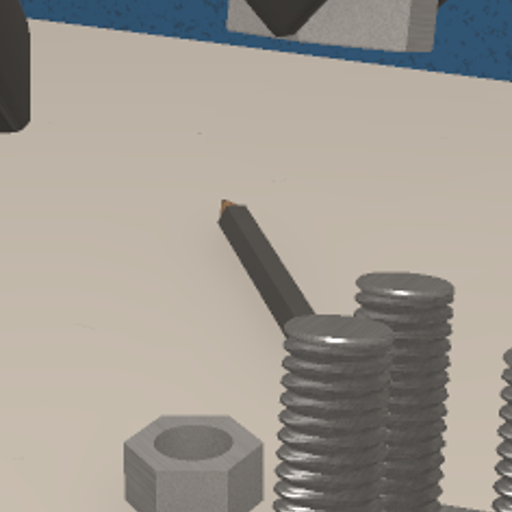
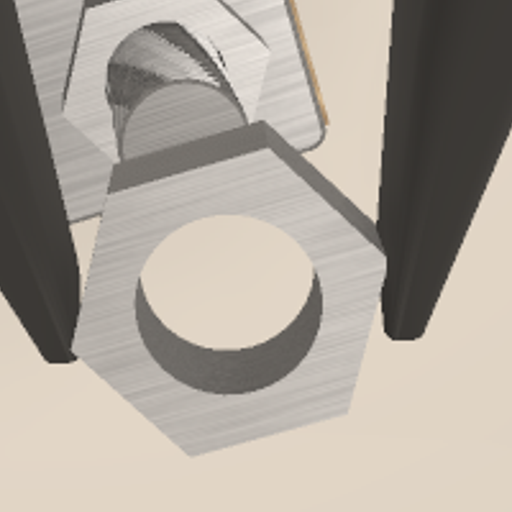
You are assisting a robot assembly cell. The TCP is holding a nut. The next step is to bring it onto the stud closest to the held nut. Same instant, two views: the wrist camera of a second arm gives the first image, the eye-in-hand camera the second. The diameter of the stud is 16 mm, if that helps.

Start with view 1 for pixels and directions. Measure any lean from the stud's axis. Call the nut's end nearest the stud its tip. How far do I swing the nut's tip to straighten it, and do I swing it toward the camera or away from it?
3°, away from the camera

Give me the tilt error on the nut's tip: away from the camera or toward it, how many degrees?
Toward the camera, 3°

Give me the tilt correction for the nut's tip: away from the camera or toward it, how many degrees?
Away from the camera, 3°

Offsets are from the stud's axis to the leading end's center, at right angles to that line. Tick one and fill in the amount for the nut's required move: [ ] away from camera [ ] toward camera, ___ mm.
Toward camera, 0.8 mm

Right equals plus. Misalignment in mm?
-3.7 mm

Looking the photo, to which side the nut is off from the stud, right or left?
Left

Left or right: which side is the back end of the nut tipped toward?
Right

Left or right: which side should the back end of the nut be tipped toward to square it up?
Left

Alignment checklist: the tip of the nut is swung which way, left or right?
left
